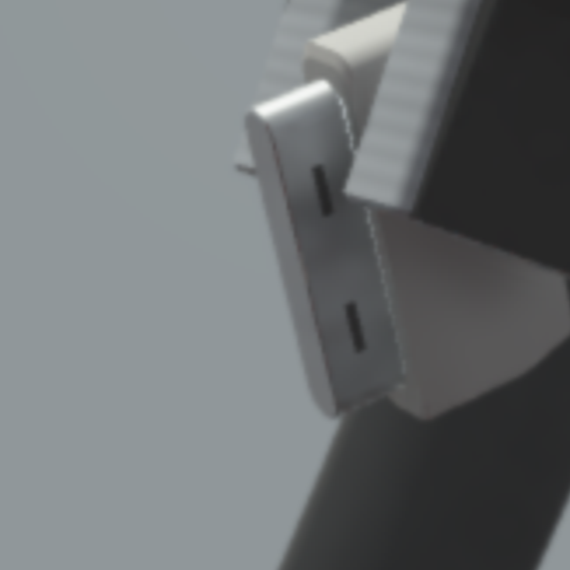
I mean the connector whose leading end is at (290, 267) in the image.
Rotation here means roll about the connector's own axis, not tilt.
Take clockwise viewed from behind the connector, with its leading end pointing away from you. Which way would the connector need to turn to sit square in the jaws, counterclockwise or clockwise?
Clockwise
